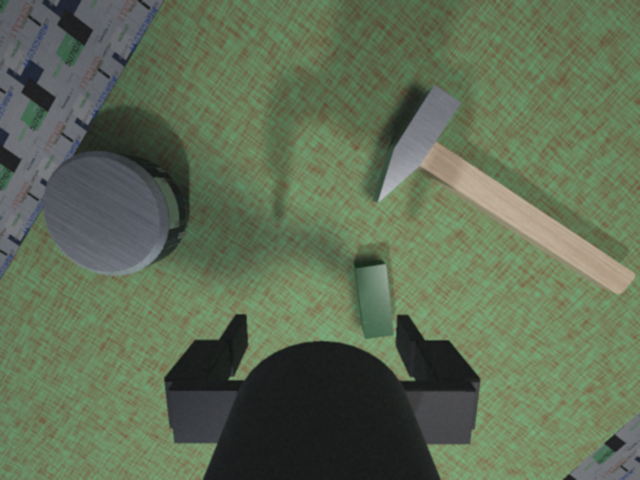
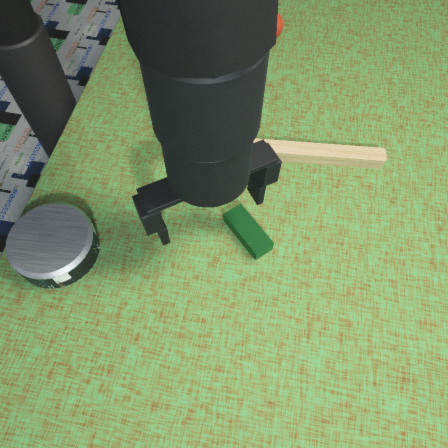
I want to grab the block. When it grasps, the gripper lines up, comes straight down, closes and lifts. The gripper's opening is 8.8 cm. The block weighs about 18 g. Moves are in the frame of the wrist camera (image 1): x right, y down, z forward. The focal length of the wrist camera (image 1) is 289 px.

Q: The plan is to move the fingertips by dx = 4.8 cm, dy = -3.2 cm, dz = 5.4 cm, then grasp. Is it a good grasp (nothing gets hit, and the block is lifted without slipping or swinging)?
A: Yes.

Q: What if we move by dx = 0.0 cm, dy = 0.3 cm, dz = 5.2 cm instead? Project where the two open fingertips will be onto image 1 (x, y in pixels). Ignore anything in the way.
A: (264, 312) and (378, 313)
